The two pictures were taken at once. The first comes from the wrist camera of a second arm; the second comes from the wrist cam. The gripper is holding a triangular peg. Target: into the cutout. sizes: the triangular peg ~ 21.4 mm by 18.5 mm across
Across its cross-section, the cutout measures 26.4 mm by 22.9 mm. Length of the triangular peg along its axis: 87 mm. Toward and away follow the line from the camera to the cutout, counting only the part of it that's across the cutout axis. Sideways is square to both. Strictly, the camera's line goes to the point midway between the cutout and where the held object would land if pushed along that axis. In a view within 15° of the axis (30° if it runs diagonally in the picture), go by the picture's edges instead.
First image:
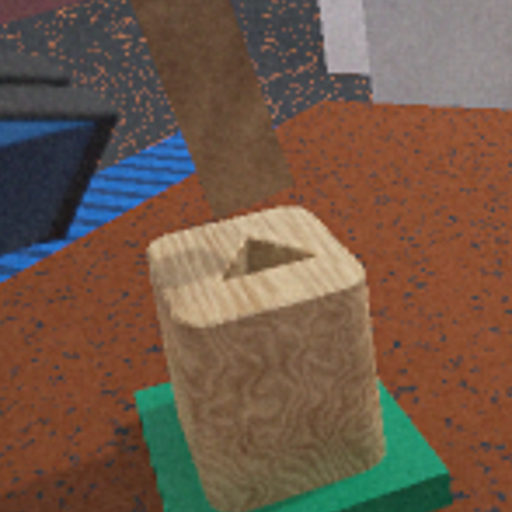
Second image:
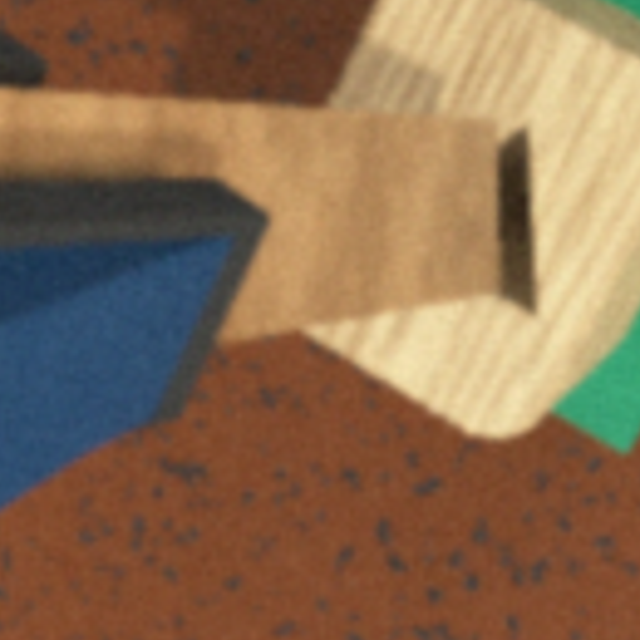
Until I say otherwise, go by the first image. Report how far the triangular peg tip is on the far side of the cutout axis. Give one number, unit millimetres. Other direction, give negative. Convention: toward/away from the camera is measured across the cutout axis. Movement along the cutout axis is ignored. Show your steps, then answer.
The first image: leading end at (249,194), cutout at (262,256)
The second image: leading end at (453,206), cutout at (476,222)
Let g be the gap along the axis, d the offset away from the first image's camera, and s the offset to the right in the first image
s ≈ -0.9 mm
In the first image it looks 15.8 mm out along the axis: 0.91 g + 0.42 d = 15.8
In the second image it looks 1.9 mm out along the axis: 0.34 g - 0.83 d - 0.44 s = 1.9
Solving: g = 15.3 mm, d = 4.5 mm
Final answer: 4.5
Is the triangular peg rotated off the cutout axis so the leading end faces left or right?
Right
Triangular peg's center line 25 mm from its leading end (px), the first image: (216,105)
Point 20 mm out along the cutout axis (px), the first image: (250,183)
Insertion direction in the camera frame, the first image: [0.11, 0.95, 0.30]
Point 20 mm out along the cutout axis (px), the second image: (425,243)
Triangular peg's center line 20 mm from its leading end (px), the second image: (368,211)
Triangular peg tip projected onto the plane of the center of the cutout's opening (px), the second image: (491,193)
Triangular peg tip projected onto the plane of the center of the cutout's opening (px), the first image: (257,249)
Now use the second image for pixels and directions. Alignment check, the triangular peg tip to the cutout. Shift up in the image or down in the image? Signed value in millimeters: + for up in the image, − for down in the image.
-3.0
